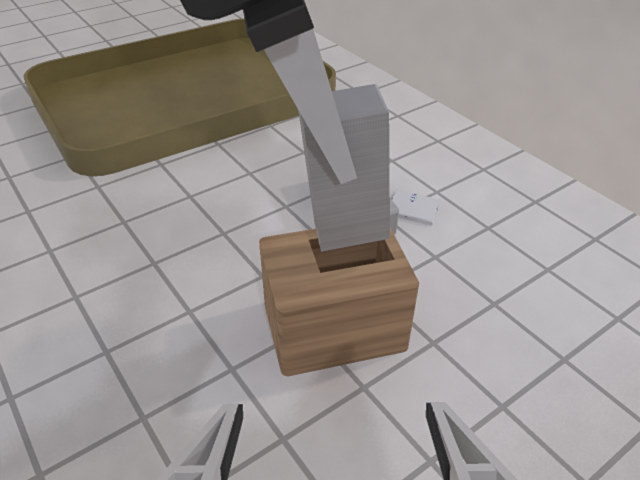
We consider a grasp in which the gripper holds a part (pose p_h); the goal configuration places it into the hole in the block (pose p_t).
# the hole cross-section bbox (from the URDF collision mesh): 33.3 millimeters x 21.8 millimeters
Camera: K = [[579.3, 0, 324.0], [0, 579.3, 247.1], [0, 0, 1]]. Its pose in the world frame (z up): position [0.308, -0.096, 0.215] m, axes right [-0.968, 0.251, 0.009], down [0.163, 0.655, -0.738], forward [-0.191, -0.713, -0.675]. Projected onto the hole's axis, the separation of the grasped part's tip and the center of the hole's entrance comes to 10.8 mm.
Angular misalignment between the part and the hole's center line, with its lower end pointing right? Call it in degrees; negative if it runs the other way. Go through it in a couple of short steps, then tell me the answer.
Lower end at (351, 232)
50 mm back along its center line: (344, 137)
If it were straight, that would be at (356, 129)
The difference has a component of 12.3 px left
At about 2.73 px/mm, that's 12.3 / 2.73 = 4.5 mm
Its back end leans asin(4.5 / 50) = 5° that way, so its lower end points right
Answer: 5
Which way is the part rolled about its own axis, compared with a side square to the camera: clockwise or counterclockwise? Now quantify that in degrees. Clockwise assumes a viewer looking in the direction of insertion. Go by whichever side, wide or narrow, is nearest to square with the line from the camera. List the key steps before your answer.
Across its lower end, its midline runs from (320, 237) to (382, 226)
Square to the camera, that would run from (320, 234) to (382, 229)
So it's rolled about 8° counterclockwise
Answer: 8° counterclockwise
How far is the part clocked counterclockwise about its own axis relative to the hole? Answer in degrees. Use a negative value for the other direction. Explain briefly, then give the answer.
Across its lower end, its midline runs from (320, 237) to (382, 226)
Matched to the hole, that would run from (321, 239) to (381, 224)
So it's rolled about 5° clockwise
Answer: -5
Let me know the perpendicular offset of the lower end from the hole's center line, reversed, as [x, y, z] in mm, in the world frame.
[-0.3, -0.6, 0.0]
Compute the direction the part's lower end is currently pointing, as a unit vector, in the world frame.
[-0.12, -0.07, -0.99]
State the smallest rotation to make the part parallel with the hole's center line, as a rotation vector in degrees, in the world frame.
[4, -7, 0]
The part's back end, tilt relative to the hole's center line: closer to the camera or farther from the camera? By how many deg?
6° closer
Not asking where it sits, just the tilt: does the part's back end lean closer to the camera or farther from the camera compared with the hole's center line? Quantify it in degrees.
6° closer
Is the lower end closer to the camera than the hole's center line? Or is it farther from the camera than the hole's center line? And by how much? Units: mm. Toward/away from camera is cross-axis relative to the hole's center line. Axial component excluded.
0.6 mm closer
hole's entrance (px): (350, 249)
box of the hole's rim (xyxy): [308, 228, 394, 273]
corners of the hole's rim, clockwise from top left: (308, 239), (378, 228), (394, 259), (320, 273)
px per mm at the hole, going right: 2.3
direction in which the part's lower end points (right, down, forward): [0.09, 0.67, 0.74]
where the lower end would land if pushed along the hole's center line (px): (350, 250)
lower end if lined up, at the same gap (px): (351, 231)
